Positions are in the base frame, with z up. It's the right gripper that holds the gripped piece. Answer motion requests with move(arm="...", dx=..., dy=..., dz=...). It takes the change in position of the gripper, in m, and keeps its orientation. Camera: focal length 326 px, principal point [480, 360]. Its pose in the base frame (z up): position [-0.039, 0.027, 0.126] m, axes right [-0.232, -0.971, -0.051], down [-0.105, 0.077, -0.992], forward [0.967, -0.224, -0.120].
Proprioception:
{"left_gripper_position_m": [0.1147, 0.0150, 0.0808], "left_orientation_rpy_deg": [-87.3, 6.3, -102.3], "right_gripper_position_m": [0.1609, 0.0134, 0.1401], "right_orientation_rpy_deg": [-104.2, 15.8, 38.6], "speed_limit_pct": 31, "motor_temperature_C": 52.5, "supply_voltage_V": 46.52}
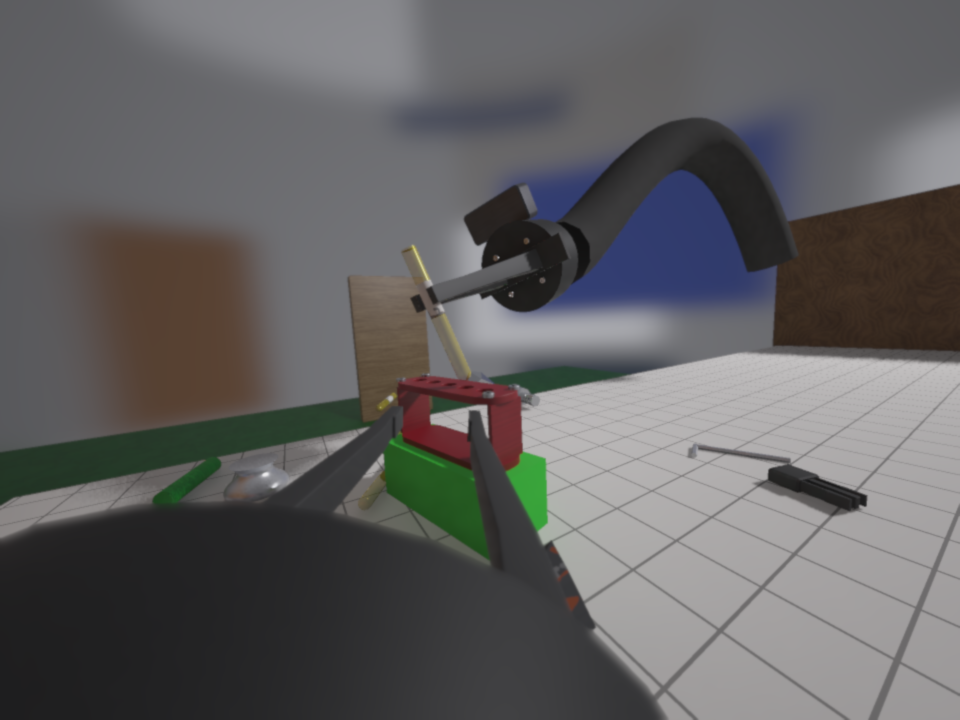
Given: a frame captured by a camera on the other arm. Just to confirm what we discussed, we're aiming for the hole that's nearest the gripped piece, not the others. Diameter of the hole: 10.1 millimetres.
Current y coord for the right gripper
0.0134 m
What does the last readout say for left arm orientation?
[-87.3, 6.3, -102.3]
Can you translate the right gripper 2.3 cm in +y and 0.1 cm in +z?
move(arm="right", dx=0.0000, dy=0.0230, dz=0.0010)
